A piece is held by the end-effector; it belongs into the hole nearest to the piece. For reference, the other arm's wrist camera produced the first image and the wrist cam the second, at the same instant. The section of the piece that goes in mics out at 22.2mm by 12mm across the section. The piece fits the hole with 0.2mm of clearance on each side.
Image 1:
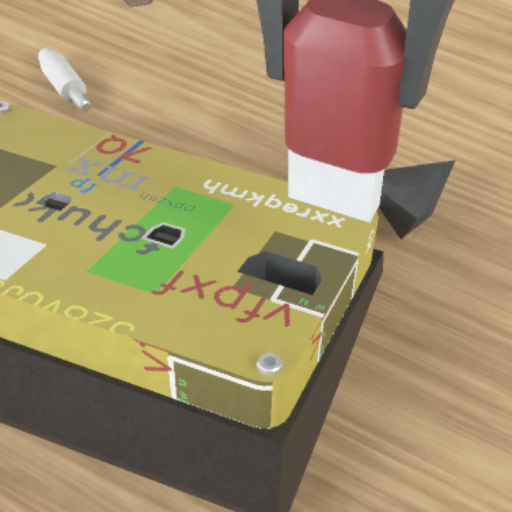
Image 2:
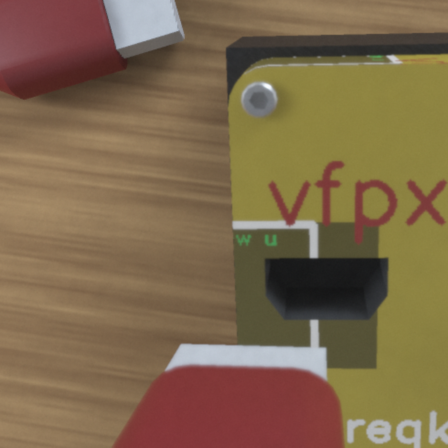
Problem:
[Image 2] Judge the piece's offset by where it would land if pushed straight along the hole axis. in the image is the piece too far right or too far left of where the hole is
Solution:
too far left
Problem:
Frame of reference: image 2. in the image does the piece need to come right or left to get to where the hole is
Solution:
right
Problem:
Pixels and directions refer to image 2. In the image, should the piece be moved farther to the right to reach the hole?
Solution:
Yes
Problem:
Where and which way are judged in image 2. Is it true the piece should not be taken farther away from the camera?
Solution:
Yes
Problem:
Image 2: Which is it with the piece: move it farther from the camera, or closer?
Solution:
Move it closer to the camera, 5.8 mm.
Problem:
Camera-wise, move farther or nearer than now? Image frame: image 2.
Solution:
Nearer
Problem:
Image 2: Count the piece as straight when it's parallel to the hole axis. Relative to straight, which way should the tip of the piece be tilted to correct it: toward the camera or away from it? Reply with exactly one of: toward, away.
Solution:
toward
